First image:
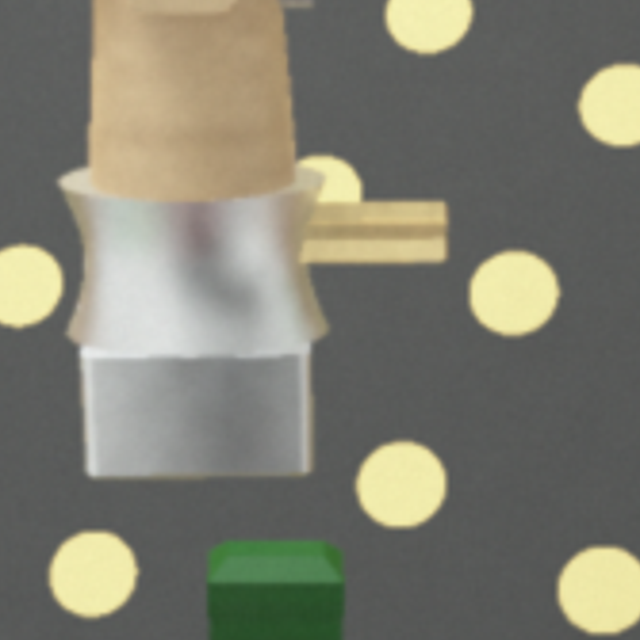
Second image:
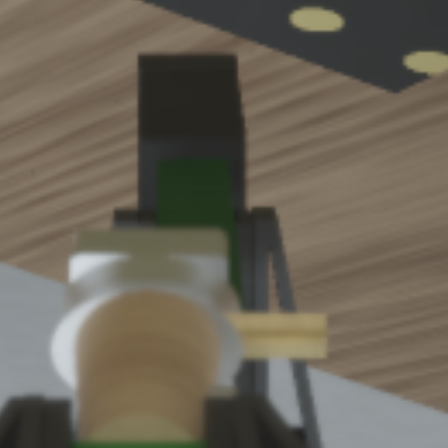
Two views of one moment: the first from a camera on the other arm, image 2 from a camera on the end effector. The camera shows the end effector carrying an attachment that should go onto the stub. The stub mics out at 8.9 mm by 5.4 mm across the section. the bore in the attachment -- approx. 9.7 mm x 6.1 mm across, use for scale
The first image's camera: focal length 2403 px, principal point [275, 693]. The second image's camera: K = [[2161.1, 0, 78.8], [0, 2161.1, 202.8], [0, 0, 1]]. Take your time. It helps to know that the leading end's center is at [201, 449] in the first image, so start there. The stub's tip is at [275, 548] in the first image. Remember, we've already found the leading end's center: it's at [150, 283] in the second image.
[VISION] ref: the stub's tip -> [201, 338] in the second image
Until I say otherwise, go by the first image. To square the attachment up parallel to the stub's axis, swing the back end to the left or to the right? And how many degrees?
Right, 0.8 degrees

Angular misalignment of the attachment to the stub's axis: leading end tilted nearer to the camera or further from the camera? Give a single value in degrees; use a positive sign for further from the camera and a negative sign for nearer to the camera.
-1.0

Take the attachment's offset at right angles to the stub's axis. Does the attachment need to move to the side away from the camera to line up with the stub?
No

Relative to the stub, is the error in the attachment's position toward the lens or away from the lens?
Away from the lens
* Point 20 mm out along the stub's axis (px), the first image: [275, 255]
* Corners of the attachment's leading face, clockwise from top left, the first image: [97, 422], [310, 420], [312, 477], [86, 480]
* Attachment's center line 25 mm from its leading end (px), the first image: [190, 80]
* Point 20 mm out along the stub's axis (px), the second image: [205, 418]
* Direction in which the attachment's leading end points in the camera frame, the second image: [0.05, -0.29, 0.95]
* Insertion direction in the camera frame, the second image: [0.03, -0.31, 0.95]
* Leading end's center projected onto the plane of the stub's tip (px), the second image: [150, 269]
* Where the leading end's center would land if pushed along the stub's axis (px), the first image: [202, 504]

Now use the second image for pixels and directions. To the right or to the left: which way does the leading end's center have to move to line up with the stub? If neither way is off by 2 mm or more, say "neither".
Right

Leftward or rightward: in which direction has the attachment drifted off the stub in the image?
Leftward
